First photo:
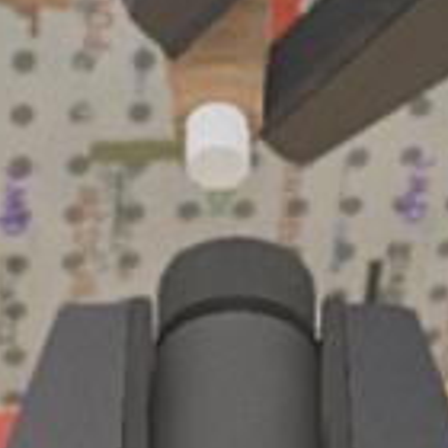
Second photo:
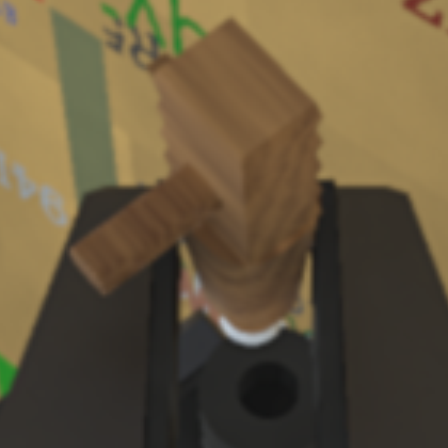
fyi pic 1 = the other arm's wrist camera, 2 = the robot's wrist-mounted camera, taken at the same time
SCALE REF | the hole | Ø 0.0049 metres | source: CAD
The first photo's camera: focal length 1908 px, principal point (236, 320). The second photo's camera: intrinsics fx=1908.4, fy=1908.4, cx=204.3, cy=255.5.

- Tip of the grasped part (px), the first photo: (217, 167)
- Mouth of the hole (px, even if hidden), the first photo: (236, 293)
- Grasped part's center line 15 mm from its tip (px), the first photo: (214, 46)
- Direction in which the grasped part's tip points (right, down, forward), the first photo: [0.02, 0.71, -0.70]
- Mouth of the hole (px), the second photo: (268, 390)
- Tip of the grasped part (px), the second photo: (252, 315)
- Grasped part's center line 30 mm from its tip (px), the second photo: (238, 113)
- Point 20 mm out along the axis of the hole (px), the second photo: (266, 290)
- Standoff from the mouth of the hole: 13.2 mm
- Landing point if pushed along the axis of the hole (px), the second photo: (254, 379)
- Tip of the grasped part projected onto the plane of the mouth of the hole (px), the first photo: (216, 291)
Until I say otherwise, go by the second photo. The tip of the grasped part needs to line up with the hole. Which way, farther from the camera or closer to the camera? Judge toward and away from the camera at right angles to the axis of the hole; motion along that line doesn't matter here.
Closer
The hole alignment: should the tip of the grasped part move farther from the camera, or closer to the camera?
Closer
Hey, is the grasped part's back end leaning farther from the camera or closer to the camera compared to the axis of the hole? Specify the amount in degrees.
Farther, 1.1°
